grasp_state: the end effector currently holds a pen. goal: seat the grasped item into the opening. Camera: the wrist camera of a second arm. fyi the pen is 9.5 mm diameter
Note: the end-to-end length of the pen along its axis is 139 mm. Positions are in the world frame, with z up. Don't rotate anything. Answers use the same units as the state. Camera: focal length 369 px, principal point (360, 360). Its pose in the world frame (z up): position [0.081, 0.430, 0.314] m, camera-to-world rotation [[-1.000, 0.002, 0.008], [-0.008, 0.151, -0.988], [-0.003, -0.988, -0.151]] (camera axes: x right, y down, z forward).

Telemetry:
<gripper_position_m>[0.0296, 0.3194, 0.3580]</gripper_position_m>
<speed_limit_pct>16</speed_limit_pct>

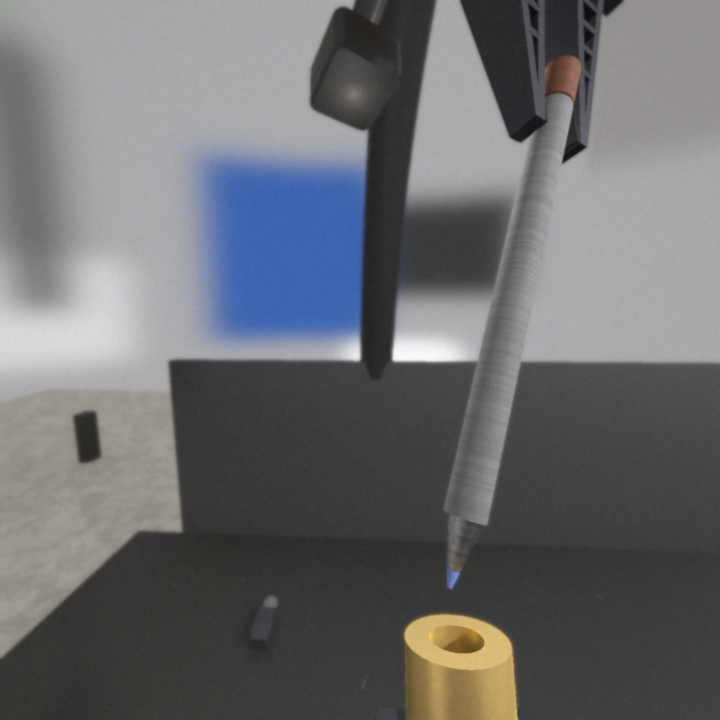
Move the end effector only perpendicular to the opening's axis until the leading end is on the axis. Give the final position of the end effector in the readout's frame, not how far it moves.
[0.0289, 0.3206, 0.3585]
